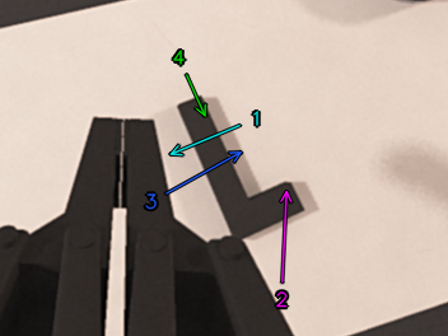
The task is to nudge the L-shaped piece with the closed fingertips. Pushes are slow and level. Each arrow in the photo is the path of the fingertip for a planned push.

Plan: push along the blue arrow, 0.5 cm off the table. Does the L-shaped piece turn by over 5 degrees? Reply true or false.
true
